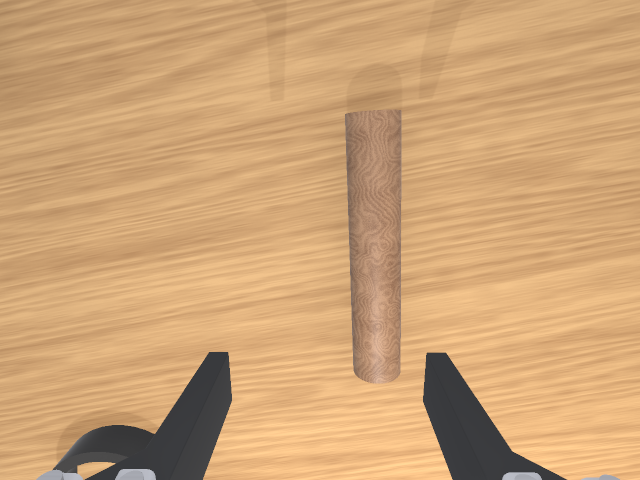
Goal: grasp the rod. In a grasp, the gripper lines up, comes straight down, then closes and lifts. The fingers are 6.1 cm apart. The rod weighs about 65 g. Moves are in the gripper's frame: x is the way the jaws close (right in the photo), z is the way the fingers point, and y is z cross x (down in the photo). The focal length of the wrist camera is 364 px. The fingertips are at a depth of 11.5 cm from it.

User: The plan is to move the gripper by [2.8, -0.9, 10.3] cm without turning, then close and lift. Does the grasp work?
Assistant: Yes

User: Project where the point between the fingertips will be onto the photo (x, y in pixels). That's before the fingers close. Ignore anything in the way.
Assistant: [375, 254]

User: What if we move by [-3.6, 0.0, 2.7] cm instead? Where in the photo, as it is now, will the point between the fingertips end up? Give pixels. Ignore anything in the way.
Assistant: [233, 333]

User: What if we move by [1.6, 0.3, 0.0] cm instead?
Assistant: [378, 385]

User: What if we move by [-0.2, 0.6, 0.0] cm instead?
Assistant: [320, 394]

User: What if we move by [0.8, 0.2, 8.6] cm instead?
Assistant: [341, 284]

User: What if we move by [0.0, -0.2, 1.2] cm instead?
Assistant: [326, 351]

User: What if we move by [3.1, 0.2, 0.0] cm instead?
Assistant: [425, 382]

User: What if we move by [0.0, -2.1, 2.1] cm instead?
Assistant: [326, 288]

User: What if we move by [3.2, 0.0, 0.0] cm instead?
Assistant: [429, 377]
